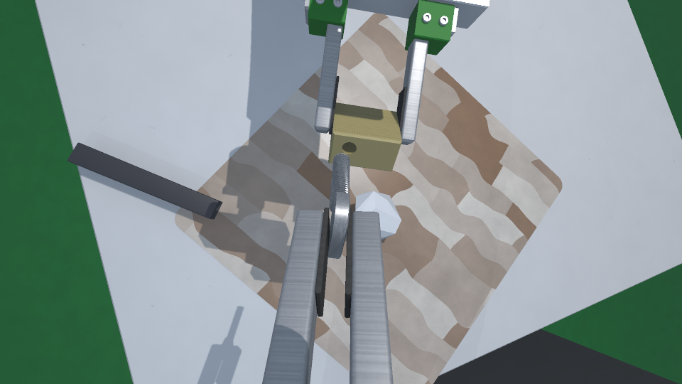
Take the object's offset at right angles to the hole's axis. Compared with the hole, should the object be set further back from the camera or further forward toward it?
Further back

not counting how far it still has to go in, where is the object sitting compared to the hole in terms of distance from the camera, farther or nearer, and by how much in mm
nearer, 14 mm

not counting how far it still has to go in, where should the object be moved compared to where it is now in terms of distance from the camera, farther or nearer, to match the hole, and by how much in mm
farther, 14 mm

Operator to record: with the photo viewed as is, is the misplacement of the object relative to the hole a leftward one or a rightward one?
Leftward
